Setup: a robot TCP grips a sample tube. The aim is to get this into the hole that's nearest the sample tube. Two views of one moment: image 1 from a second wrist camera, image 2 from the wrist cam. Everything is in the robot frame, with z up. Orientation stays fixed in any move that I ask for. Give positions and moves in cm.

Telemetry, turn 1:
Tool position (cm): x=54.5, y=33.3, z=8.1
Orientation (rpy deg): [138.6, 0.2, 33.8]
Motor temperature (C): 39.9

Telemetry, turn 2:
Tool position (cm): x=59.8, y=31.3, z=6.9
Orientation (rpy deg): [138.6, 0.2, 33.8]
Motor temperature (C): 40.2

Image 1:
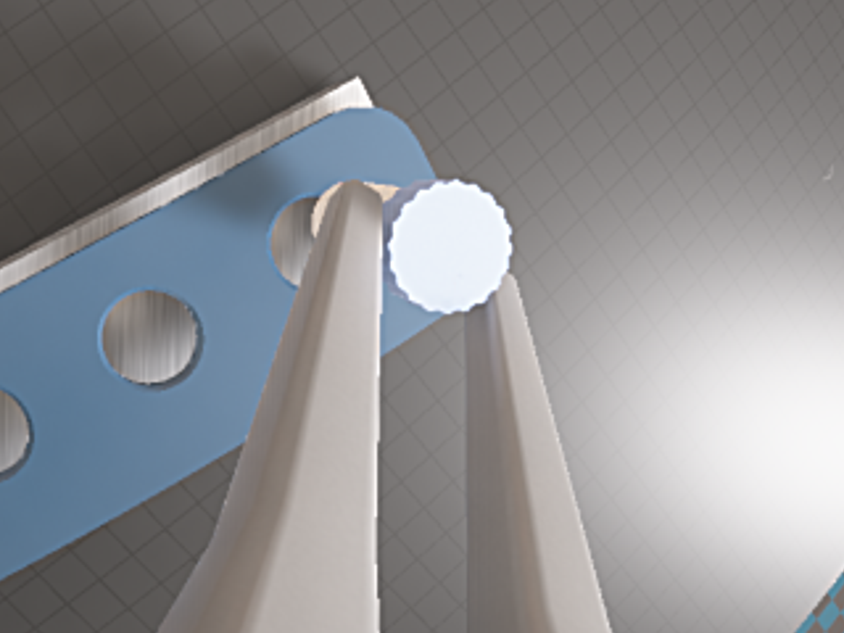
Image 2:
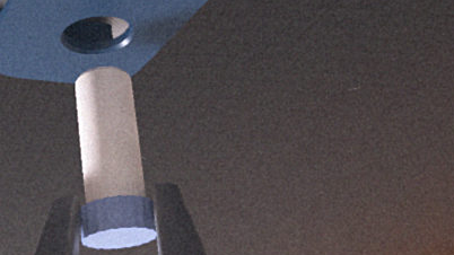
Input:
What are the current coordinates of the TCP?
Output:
x=59.8, y=31.3, z=6.9
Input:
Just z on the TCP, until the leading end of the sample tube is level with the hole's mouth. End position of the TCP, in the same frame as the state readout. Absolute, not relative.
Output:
x=59.8, y=31.3, z=6.0
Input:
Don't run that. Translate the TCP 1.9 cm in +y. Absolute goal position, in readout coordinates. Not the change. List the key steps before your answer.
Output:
Now at x=59.8, y=31.3, z=6.9
Move by x=0.0, y=1.9, z=0.0
x: 59.8 + 0.0 = 59.8
y: 31.3 + 1.9 = 33.2
z: 6.9 + 0.0 = 6.9
Answer: x=59.8, y=33.2, z=6.9
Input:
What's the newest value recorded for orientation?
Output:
[138.6, 0.2, 33.8]
